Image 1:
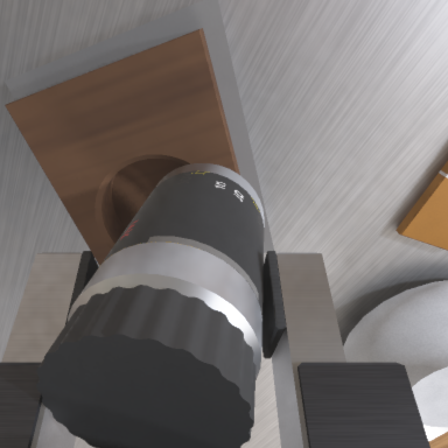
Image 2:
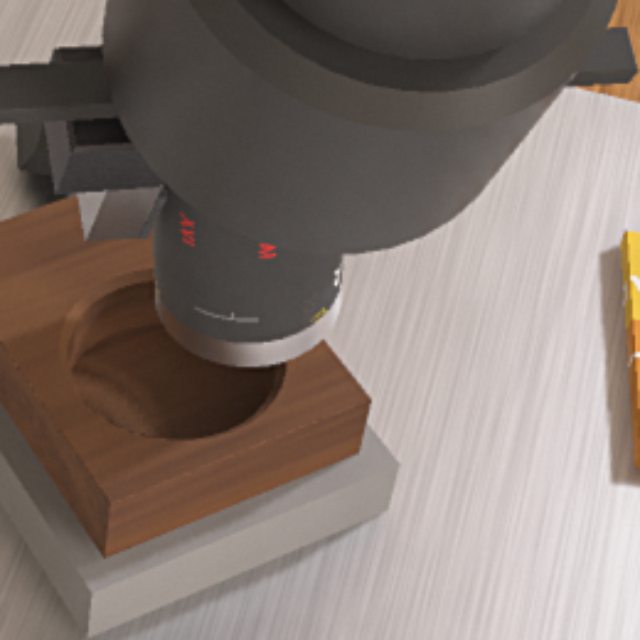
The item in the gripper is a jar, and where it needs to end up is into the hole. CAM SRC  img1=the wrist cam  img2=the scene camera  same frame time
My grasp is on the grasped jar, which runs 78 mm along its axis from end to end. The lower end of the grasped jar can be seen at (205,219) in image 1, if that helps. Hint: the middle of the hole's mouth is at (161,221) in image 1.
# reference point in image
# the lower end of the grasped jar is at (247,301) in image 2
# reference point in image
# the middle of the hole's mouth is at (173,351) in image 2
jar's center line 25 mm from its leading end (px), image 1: (193,256)
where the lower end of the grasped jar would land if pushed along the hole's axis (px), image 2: (243,325)
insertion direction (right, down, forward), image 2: [-0.04, 0.67, 0.74]
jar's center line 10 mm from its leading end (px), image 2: (247,271)
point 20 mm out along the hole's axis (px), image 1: (152,248)
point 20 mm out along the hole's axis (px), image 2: (181,291)
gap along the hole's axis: 8.1 mm
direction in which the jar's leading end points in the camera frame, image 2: [0.07, 0.66, 0.75]

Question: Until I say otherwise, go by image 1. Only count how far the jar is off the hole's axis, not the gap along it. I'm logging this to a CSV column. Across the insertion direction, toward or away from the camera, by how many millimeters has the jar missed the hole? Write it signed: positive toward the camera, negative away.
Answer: 9.0

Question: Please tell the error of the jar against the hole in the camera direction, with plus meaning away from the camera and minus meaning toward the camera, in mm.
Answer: -9.0 mm

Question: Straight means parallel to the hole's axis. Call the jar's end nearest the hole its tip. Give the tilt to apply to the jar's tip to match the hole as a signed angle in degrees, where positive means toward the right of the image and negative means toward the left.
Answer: -6°

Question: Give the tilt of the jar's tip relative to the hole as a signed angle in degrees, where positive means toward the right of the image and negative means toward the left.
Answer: +6°
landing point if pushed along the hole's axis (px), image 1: (206,209)

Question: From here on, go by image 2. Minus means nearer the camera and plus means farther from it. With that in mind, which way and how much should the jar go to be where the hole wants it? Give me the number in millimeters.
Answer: -11.1 mm

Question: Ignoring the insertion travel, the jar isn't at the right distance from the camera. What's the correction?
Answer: Bring it closer to the camera.
